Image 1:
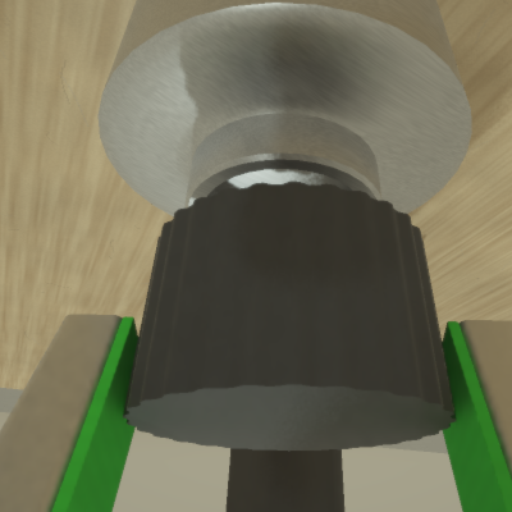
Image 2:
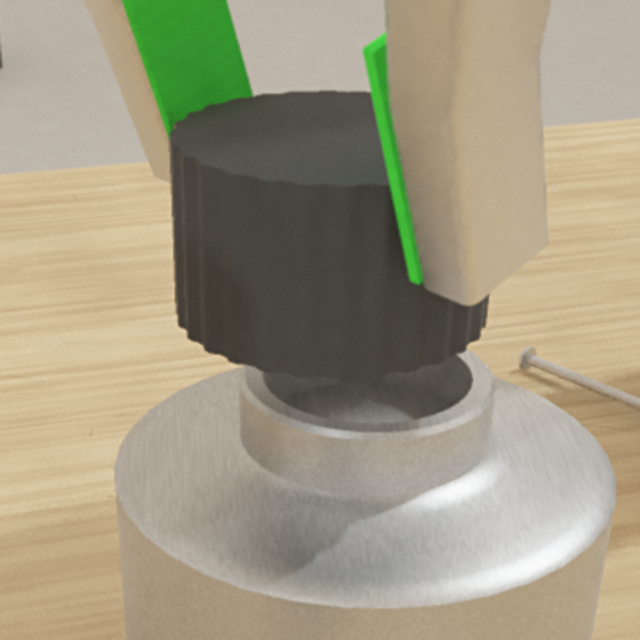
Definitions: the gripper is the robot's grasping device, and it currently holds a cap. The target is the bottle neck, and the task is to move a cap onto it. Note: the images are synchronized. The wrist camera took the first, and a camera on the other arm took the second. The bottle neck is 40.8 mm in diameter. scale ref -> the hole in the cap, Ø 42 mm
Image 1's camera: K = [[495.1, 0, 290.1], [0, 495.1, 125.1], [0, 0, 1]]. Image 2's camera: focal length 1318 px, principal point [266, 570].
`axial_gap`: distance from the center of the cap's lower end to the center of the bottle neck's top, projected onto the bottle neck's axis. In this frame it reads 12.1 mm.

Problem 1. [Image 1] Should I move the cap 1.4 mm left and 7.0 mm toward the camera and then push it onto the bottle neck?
Not yet. That move goes the wrong way. Move the cap 1.4 mm left and 7.0 mm away from the camera. Then guide it straight on.
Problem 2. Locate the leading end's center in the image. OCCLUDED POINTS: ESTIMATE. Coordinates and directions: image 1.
[290, 255]
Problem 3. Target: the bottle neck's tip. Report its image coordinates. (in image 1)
[283, 216]
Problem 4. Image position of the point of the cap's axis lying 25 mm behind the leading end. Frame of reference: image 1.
[289, 412]
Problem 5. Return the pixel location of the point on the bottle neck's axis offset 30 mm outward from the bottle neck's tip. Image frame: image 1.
[280, 373]
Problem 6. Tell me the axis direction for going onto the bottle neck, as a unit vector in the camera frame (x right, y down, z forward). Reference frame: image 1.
[0.01, -0.75, 0.66]
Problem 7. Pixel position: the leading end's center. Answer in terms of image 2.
[330, 311]
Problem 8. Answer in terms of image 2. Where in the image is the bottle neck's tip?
[367, 373]
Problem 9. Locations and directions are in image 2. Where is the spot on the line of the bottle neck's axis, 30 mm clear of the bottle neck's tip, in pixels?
[376, 187]
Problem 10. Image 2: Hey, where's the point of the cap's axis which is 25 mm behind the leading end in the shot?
[336, 145]
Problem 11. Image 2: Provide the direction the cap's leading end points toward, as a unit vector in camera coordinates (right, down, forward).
[0.00, 0.83, 0.56]
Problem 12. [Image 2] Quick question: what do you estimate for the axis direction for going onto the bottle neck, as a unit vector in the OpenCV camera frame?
[0.00, 0.82, 0.57]
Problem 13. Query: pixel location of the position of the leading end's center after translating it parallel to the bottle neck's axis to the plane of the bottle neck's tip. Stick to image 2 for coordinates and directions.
[328, 383]
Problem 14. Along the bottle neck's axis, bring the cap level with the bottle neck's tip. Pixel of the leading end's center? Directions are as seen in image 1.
[291, 198]
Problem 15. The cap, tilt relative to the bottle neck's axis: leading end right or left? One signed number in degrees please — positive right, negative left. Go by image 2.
0
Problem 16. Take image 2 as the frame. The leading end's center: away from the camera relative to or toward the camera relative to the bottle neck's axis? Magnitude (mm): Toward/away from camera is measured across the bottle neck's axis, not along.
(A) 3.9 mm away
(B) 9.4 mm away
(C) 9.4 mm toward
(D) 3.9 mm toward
D
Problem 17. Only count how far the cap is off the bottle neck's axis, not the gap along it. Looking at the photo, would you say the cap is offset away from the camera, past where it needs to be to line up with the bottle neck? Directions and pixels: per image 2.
No
